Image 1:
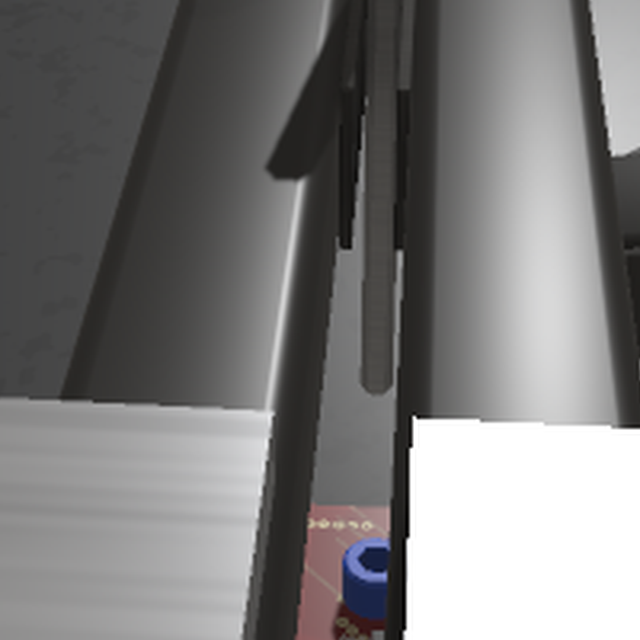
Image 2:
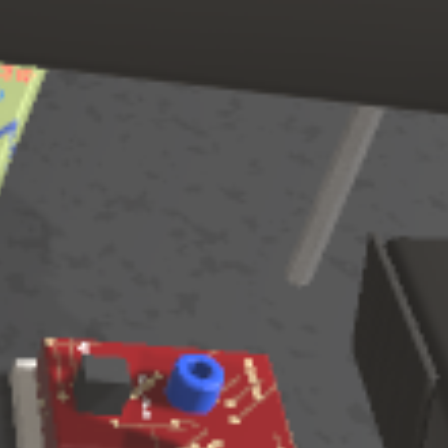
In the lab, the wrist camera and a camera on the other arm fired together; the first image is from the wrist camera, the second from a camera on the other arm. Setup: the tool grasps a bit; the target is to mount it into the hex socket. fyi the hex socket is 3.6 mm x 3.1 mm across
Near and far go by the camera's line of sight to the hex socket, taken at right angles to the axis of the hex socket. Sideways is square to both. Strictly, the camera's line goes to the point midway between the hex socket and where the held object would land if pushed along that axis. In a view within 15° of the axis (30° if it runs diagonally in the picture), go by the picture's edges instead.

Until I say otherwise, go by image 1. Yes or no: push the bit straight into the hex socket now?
No. Move the bit 7.6 mm towards the camera. Then slide it straight in.
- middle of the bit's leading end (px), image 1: (376, 386)
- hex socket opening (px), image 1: (375, 559)
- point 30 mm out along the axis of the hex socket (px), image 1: (380, 317)
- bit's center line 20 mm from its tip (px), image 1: (380, 218)
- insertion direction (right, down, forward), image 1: [0.01, 0.86, 0.51]
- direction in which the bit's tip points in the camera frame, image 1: [0.01, 0.86, 0.52]
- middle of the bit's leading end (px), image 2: (296, 278)
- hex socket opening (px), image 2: (200, 369)
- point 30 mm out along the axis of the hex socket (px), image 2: (273, 175)
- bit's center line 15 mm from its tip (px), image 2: (339, 176)
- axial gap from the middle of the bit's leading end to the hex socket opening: 15.5 mm
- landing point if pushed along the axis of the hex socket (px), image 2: (257, 371)
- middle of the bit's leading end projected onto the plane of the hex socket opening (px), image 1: (374, 503)
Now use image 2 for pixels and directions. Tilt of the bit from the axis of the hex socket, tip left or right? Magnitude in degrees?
0°
